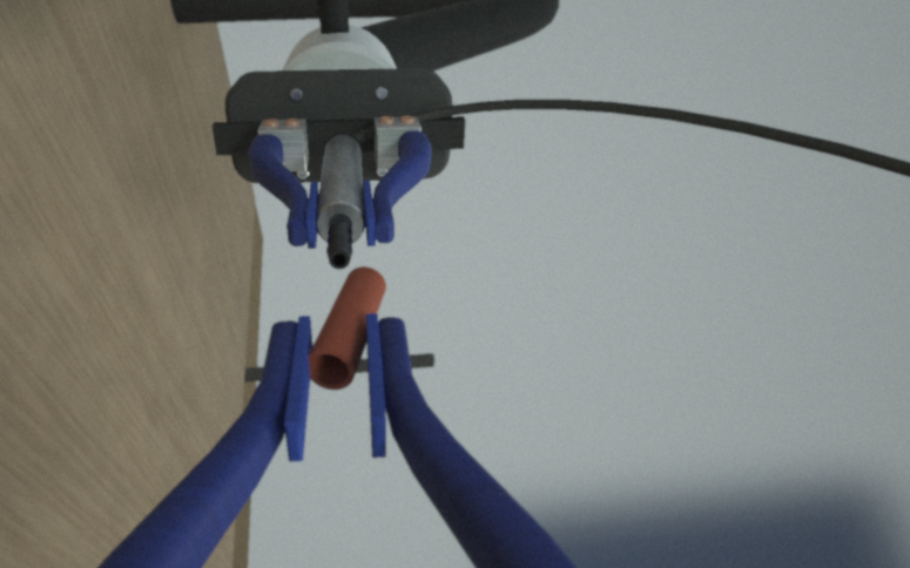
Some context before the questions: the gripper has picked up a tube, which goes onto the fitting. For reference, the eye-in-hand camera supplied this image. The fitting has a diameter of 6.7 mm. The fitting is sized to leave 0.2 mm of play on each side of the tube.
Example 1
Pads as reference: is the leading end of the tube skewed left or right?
Right
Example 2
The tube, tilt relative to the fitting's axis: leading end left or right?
Right
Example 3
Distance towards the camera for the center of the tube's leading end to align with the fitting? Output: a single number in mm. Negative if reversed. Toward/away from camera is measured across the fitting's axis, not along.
0.2
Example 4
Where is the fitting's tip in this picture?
[339, 260]
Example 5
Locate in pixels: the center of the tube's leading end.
[366, 284]
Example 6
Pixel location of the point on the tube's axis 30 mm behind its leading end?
[332, 362]
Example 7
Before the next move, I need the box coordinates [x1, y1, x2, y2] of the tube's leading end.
[346, 265, 386, 301]
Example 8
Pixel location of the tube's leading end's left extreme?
[346, 281]
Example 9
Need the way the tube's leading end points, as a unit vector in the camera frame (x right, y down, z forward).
[0.18, -0.50, 0.85]
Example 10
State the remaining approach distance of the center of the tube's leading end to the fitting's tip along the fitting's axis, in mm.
11.7 mm
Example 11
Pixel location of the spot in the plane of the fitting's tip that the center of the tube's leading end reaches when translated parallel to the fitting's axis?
[365, 260]
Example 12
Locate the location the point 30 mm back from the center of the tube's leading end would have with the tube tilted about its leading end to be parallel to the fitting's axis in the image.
[370, 364]
